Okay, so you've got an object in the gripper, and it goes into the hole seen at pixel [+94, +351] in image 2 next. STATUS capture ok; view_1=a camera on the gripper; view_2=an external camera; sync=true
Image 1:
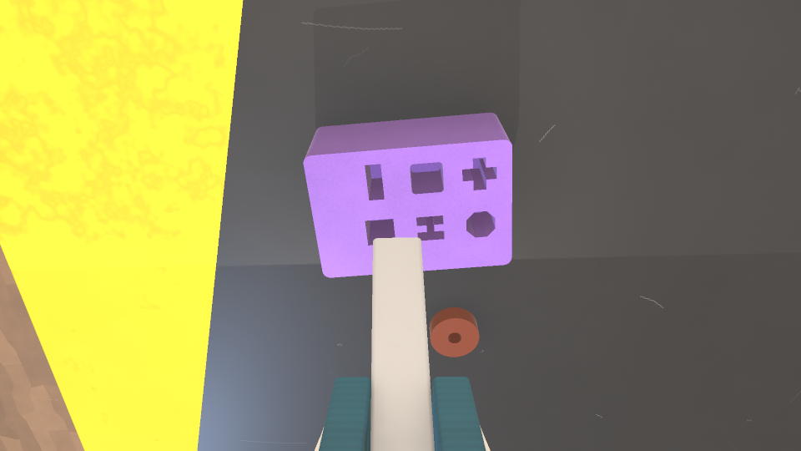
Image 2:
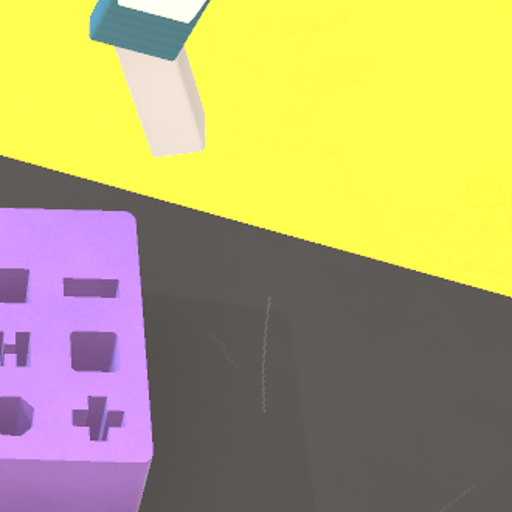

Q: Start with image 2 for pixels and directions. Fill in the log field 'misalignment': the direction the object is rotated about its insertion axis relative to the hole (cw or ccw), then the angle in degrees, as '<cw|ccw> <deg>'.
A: cw 4.6

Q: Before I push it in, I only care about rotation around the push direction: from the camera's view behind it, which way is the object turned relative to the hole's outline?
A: Clockwise

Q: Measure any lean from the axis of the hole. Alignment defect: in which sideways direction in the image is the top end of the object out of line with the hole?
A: Left

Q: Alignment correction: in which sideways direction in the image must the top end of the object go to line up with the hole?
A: Right

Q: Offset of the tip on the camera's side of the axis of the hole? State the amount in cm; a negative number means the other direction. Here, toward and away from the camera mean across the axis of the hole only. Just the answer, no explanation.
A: -1.2

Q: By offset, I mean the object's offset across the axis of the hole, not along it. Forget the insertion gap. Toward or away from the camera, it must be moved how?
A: Toward the camera

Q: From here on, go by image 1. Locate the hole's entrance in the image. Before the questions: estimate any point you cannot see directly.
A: [427, 178]

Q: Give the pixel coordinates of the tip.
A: [397, 253]

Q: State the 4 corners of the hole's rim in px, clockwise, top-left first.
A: [409, 164], [442, 161], [444, 191], [412, 194]

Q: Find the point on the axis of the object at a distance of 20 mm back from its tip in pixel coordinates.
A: [398, 319]

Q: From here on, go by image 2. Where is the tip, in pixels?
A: [178, 133]

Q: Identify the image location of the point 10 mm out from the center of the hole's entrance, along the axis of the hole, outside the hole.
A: [99, 329]

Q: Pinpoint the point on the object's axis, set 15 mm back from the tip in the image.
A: [164, 91]

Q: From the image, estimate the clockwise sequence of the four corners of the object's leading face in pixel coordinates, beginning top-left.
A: [152, 117], [205, 109], [205, 150], [151, 158]

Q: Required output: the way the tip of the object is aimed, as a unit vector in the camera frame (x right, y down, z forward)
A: [0.35, 0.58, 0.74]

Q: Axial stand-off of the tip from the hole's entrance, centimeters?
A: 7.4 cm

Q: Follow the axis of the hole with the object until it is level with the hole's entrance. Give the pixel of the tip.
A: [137, 320]

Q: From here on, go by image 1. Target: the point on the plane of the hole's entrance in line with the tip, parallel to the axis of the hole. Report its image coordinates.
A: [397, 152]

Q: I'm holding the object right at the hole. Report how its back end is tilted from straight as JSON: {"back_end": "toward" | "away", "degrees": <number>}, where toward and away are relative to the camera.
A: {"back_end": "away", "degrees": 19.8}

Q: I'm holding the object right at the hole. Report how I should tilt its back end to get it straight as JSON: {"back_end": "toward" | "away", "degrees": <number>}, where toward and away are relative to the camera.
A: {"back_end": "toward", "degrees": 19.8}
